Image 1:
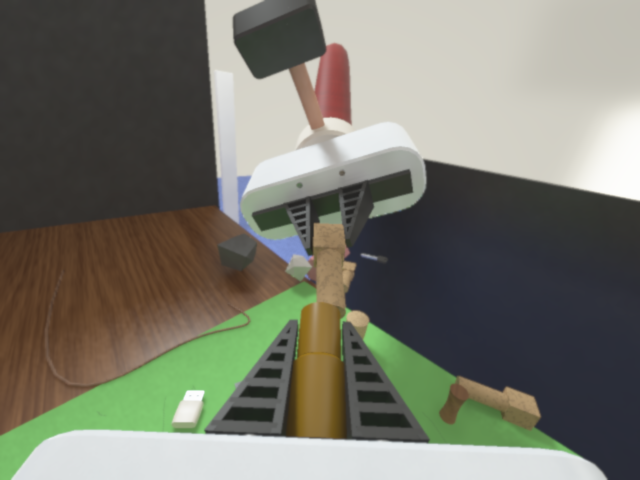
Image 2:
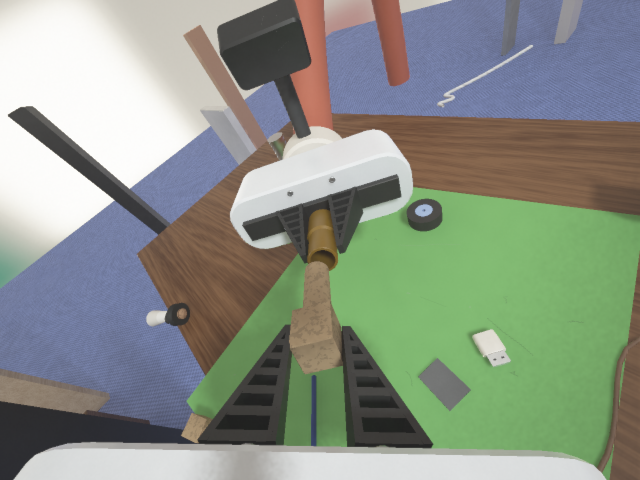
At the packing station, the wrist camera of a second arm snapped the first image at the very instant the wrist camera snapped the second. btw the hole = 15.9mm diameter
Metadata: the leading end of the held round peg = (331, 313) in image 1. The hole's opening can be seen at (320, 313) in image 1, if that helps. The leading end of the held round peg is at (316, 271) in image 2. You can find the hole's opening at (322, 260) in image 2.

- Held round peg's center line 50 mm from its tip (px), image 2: (317, 334)
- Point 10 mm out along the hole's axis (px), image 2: (322, 270)
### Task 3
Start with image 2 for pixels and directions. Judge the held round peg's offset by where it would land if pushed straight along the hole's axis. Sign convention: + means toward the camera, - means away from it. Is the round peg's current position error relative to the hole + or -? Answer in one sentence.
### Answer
The error is -.
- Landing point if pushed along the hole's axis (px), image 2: (316, 268)
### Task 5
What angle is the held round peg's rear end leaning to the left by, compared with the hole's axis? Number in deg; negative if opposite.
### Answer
-1
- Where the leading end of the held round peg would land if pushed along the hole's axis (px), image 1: (331, 318)
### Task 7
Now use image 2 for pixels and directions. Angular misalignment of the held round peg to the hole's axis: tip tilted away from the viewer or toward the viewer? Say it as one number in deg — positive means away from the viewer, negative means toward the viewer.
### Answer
2
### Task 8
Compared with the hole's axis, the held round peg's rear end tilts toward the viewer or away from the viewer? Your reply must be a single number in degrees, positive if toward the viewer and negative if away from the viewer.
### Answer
2
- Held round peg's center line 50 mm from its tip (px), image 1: (328, 246)
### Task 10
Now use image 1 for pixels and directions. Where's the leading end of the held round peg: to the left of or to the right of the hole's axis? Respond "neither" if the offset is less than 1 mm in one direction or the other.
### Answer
Right
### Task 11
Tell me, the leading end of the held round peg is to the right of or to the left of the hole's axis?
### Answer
Right
